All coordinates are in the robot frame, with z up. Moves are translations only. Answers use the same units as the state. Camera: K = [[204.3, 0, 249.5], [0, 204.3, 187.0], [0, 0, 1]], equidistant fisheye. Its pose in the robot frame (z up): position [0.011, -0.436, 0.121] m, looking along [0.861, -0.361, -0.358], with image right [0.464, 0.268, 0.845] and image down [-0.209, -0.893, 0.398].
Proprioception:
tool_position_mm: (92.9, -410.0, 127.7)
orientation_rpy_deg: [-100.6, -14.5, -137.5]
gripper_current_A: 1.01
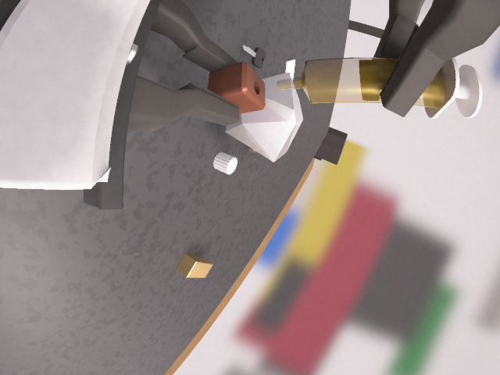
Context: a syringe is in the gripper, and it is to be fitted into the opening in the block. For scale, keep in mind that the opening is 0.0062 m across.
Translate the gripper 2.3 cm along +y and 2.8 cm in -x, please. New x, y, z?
(64.9, -387.0, 127.7)
